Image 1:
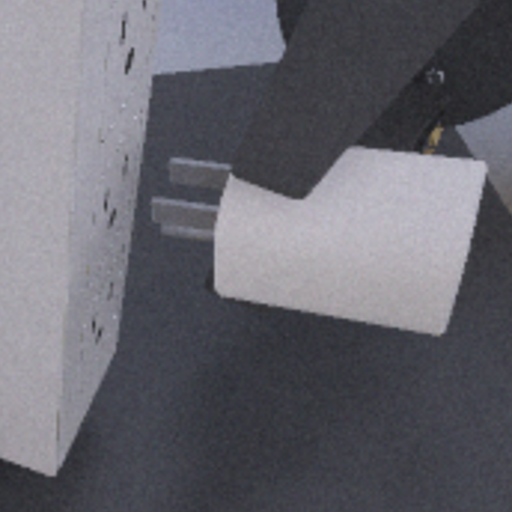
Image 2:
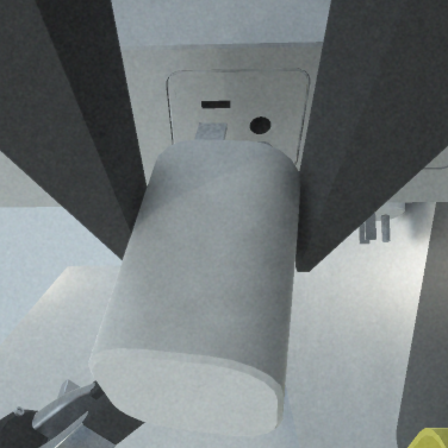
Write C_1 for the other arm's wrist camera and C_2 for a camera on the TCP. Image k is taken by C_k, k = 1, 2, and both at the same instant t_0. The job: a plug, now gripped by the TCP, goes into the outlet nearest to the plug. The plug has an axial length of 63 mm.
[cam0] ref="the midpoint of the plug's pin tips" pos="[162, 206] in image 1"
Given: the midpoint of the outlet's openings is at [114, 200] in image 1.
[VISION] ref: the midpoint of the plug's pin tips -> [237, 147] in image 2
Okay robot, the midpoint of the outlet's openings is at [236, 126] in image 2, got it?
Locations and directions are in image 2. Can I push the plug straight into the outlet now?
Not yet. Tilt the plug's back end 9° right, pivoting on its tip. Turn it 5° clockwise, as seen from its back end. Move the plug 2.2 mm farther from the camera. Then push it straight in.
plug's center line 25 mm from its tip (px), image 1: [274, 222]
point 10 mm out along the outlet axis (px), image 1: [156, 211]
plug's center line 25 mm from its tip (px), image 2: [221, 227]
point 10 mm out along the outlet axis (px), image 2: [237, 152]
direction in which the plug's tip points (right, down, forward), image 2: [0.16, -0.81, 0.57]
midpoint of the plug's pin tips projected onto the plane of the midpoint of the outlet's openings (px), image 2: [236, 118]
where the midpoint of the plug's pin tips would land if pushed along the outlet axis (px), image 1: [117, 193]
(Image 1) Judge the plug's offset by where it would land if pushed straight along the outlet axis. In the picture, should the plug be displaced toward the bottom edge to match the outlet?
Yes
